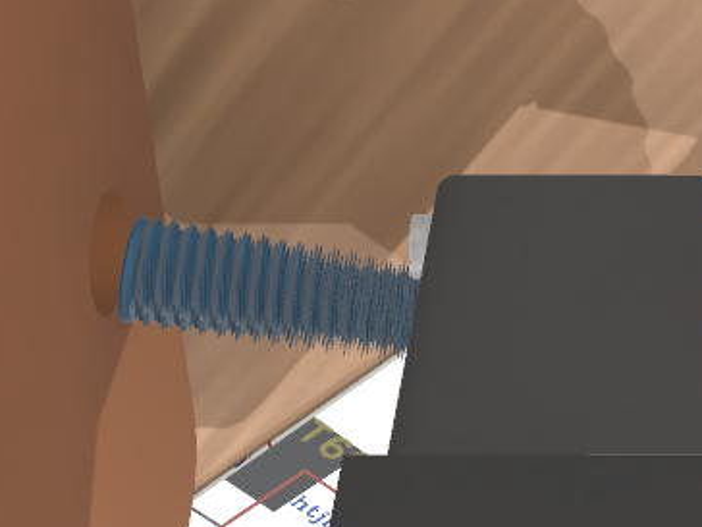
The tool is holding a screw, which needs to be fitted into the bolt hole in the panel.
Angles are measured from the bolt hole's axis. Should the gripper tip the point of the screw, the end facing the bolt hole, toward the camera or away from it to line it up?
Away from it
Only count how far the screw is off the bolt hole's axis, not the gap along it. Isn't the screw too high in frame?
No
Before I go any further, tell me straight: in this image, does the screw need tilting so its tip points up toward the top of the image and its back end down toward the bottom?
No
